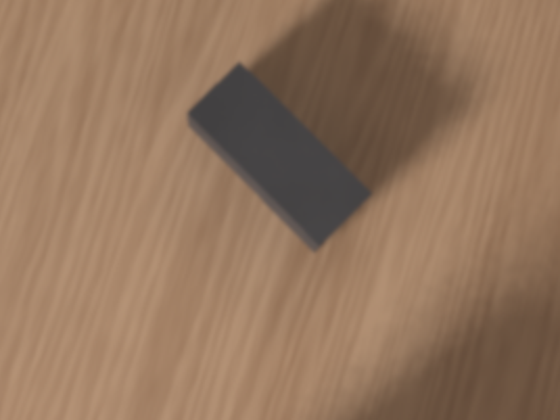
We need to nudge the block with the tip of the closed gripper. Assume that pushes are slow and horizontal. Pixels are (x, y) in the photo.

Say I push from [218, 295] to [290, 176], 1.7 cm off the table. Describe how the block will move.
It slides, and turns counterclockwise by about 25° (seen from above).
